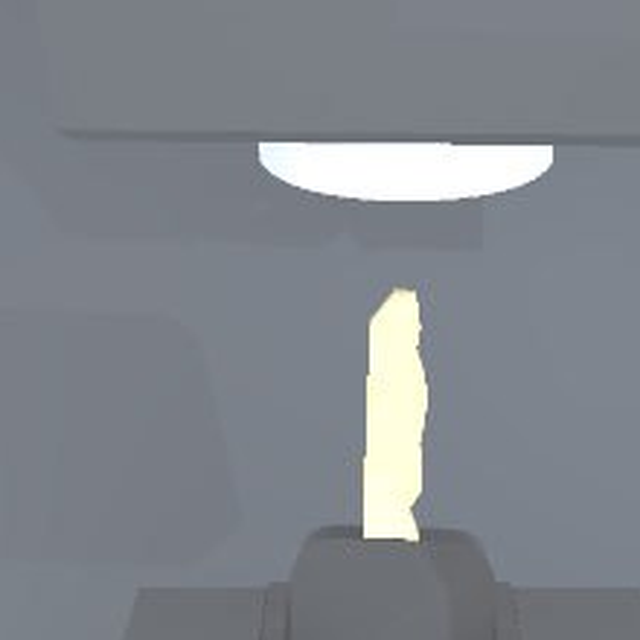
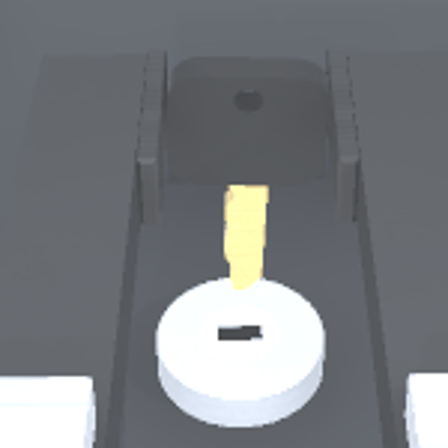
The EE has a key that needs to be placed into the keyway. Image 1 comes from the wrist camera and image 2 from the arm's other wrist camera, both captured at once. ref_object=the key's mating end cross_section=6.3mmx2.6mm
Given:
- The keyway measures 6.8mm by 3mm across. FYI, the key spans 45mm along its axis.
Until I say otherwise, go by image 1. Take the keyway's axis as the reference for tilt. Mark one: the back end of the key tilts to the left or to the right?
left

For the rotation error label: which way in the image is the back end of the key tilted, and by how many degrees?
Left, 2°

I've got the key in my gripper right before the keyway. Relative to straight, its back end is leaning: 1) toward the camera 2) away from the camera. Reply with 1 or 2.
1

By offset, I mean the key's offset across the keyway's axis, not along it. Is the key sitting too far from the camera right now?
No

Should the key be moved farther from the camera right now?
Yes
